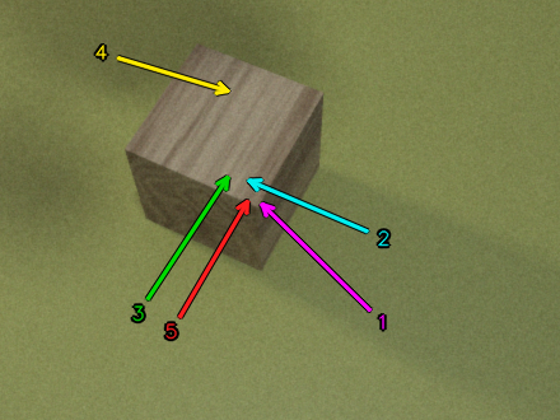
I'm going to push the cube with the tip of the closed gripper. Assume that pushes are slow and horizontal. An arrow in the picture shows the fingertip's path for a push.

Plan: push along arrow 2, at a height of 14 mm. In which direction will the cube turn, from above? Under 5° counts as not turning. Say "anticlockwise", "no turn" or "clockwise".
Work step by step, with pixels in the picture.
The push goes from [366, 231] to [249, 180].
In the picture, it goes mostly left.
The center of mass is at [229, 159]. Projected to the push's height, it's at [231, 173].
The push's line passes through the center of mass.
Pushing left, through the center of mass, slides it with almost no turn.
Answer: no turn
